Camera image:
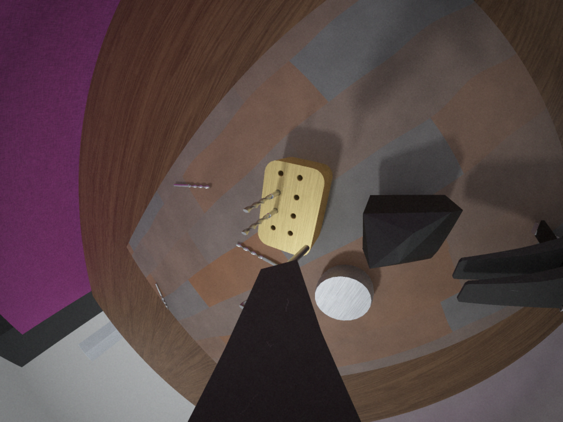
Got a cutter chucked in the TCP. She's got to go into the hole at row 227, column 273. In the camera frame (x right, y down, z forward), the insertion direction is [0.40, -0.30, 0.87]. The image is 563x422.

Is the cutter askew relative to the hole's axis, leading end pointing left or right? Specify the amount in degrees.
Right, 5.2°

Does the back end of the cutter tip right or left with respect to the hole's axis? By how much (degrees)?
Left, 5.2°

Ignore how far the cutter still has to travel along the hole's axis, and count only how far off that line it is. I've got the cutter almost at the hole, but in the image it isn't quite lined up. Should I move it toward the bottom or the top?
bottom

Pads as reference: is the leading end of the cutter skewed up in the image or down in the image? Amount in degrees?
Down, 5.1°
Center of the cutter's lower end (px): (306, 247)
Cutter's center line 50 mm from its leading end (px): (256, 296)
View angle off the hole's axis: 34.2°
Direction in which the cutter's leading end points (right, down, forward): [0.48, -0.25, 0.84]
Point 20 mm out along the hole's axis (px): (260, 238)
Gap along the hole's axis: 36.9 mm
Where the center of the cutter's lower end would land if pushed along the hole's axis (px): (322, 224)
